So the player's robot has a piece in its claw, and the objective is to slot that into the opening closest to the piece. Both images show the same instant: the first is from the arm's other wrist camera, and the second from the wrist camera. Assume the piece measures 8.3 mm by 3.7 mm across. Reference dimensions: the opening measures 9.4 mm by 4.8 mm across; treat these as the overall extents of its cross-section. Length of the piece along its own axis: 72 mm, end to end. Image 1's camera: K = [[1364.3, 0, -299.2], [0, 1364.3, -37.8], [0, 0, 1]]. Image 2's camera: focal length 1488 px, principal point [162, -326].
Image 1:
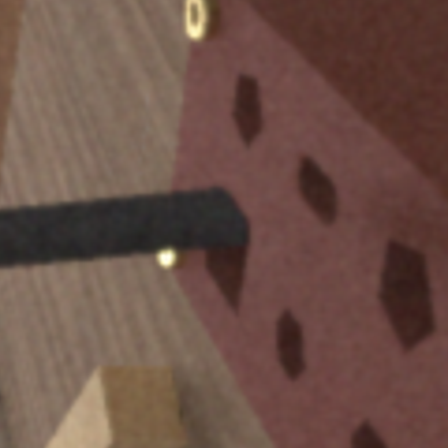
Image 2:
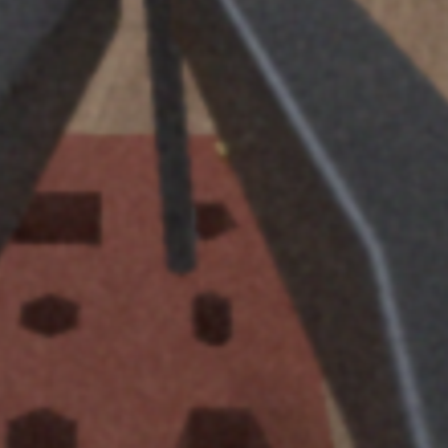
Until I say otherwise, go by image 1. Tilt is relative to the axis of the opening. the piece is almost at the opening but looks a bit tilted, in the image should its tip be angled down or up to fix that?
its tip should be angled down.
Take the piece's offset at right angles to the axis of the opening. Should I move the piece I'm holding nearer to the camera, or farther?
I should move it nearer.
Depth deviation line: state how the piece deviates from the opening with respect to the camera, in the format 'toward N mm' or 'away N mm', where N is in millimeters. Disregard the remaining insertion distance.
away 3.2 mm
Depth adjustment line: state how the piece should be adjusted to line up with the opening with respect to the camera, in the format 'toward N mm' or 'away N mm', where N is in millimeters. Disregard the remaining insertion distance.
toward 3.2 mm
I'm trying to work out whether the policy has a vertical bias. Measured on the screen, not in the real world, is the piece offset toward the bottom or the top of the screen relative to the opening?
Bottom
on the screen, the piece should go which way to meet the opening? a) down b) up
b
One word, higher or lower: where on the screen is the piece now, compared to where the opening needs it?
lower
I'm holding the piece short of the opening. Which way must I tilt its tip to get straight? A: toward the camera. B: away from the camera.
B
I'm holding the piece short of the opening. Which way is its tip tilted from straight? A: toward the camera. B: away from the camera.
A
